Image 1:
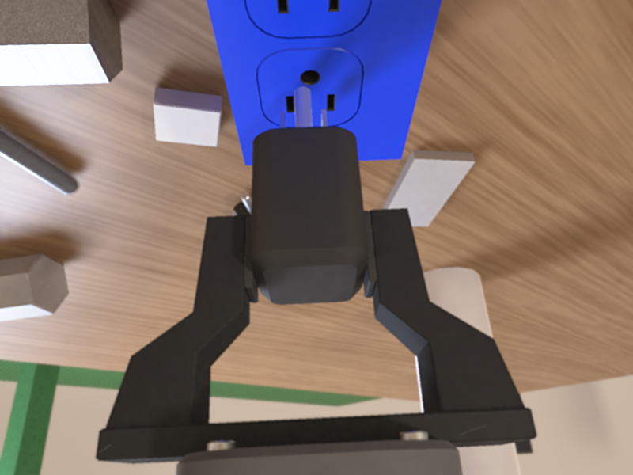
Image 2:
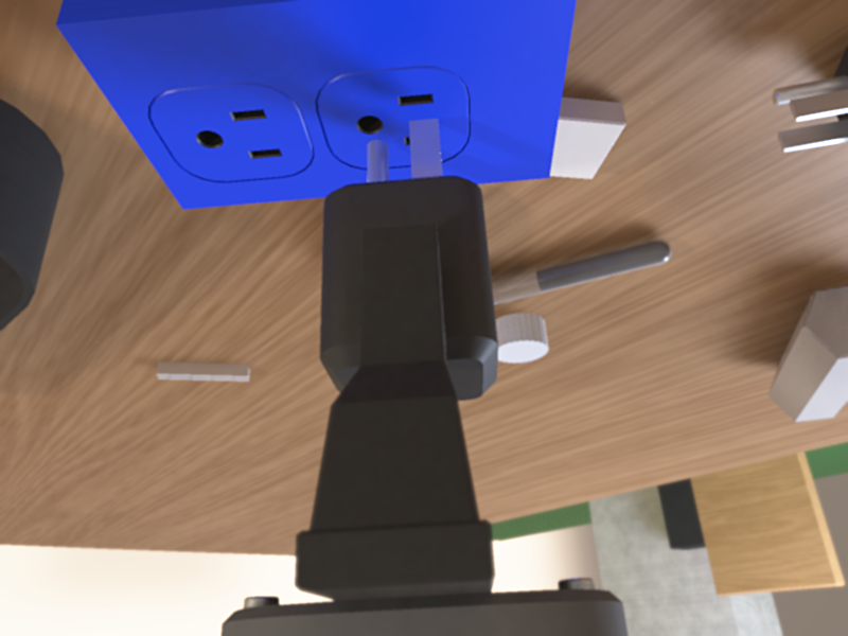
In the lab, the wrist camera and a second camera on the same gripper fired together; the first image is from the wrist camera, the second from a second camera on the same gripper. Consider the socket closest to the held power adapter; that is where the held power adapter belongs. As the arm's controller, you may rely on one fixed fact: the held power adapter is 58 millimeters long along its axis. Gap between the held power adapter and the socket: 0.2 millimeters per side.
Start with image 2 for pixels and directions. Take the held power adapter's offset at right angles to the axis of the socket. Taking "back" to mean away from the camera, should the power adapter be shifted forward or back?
forward

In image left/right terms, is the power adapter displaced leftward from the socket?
No

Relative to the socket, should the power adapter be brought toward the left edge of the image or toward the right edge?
It should be brought toward the left edge.

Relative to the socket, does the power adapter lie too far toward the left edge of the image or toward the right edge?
It lies too far toward the right edge.
